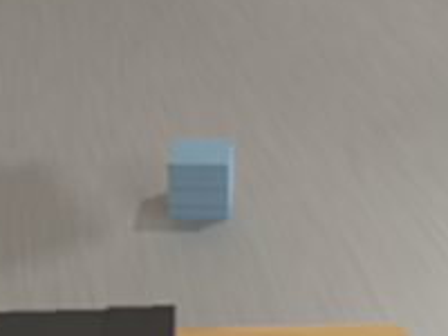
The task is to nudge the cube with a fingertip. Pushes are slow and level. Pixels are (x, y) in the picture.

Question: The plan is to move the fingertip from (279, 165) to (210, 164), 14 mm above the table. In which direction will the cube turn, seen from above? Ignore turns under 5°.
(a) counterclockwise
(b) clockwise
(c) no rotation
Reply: a
